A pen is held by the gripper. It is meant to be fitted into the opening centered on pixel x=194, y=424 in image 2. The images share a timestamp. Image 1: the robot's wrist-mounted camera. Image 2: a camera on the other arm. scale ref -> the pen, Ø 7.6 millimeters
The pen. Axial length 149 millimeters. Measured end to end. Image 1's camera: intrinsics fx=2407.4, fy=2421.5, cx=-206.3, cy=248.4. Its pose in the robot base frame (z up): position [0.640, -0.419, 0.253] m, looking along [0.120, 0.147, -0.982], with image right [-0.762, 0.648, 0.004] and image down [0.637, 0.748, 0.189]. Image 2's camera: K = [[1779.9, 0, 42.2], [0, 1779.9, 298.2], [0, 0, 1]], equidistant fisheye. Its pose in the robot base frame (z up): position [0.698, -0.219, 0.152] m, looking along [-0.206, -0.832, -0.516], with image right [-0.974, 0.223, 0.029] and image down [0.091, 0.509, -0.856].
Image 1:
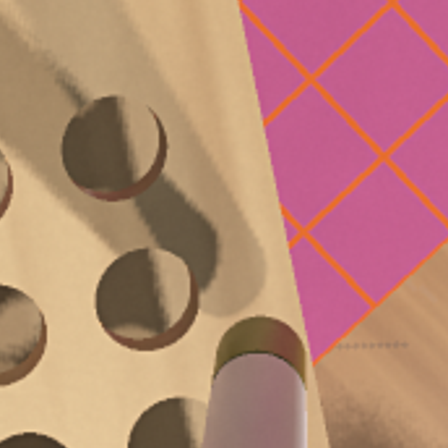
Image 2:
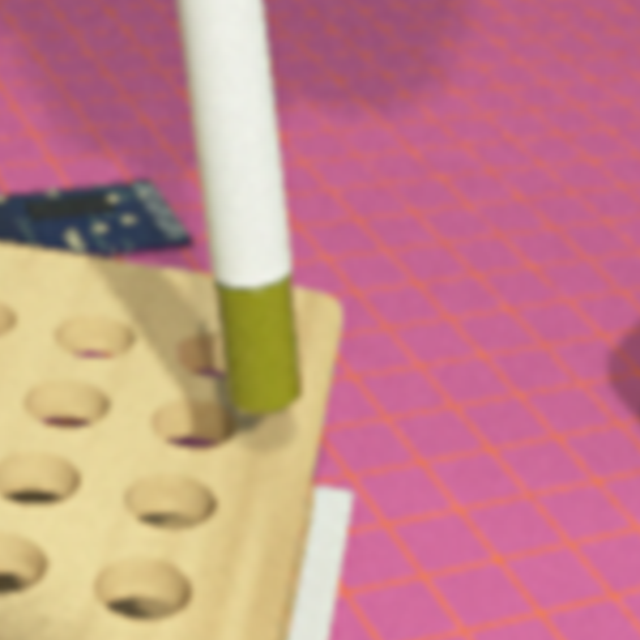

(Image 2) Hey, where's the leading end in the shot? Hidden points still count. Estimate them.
(266, 402)

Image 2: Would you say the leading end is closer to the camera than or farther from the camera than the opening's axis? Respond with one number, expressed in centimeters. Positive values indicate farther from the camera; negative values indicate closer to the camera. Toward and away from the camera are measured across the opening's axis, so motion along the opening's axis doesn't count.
-0.6

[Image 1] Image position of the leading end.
(261, 357)

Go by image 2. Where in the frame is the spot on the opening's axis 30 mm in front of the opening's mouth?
(217, 170)

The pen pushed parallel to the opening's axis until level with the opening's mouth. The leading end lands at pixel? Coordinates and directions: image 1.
(244, 336)

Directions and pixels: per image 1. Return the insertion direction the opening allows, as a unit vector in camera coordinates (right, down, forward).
[0.00, -0.19, 0.98]

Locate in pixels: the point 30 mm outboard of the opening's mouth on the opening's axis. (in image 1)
(205, 382)

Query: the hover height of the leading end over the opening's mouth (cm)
0.8

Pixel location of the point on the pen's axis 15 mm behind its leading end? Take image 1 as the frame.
(257, 400)

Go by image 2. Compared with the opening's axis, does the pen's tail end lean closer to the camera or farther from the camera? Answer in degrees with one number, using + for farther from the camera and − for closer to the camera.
4

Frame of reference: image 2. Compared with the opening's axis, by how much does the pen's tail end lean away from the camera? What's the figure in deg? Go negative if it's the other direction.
4

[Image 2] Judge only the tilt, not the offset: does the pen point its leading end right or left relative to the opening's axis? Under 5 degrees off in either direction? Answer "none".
right

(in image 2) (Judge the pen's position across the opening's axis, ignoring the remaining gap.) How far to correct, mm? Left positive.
7 mm

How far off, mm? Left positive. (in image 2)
-7 mm

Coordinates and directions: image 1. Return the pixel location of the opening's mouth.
(147, 299)

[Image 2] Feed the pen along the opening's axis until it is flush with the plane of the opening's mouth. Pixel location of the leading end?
(259, 464)

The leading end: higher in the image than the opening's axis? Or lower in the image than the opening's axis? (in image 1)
lower

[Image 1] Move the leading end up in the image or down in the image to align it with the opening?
up

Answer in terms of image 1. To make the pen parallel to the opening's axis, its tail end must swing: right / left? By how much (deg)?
12 degrees right

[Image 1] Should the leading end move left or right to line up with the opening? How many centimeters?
0.9 cm left

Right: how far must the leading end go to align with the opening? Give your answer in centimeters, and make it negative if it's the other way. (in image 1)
-0.9
